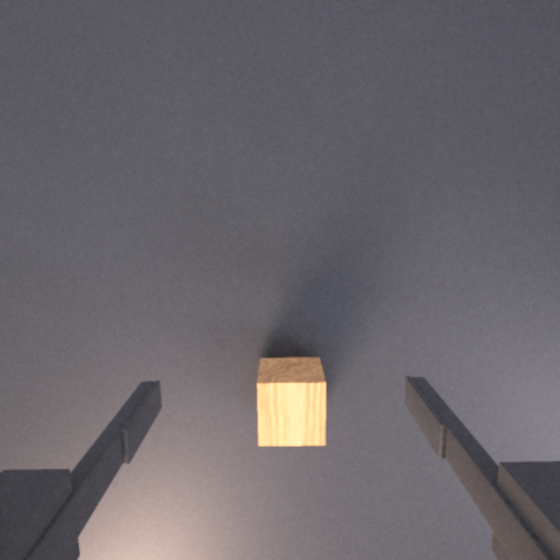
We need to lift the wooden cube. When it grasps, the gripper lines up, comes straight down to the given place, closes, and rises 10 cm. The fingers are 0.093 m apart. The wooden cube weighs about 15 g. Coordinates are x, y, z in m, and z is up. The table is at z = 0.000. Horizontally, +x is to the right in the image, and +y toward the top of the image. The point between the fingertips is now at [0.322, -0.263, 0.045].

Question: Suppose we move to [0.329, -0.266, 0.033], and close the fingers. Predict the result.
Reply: The fingers miss it, and close on air.

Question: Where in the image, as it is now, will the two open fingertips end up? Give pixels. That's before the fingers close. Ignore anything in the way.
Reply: [187, 388] and [411, 384]

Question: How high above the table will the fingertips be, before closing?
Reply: 0.033 m
